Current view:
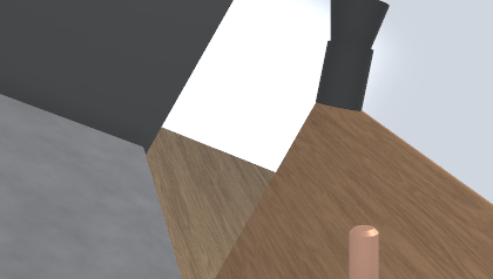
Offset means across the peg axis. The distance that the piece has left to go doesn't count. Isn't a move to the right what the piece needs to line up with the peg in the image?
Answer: Yes

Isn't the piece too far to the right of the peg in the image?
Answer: No

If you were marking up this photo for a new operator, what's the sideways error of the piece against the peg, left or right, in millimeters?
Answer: Left, 6.7 mm

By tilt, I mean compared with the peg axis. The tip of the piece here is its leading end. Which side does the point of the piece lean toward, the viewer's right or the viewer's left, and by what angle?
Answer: The viewer's left, 11°

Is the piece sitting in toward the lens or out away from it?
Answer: out
